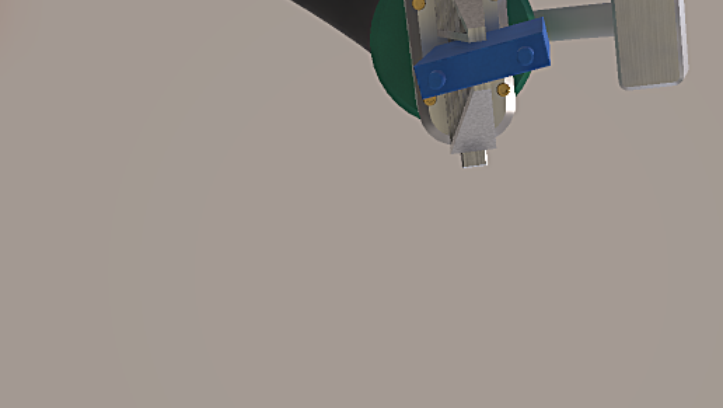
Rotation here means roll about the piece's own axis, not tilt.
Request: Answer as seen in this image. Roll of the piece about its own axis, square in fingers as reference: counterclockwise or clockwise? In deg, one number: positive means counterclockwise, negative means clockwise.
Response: 8.7
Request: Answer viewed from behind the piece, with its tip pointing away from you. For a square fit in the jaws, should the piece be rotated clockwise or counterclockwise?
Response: counterclockwise
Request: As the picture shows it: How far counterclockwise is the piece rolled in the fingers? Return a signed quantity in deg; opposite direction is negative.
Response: 8.7
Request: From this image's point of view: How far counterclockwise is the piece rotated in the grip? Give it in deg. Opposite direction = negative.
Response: 8.7
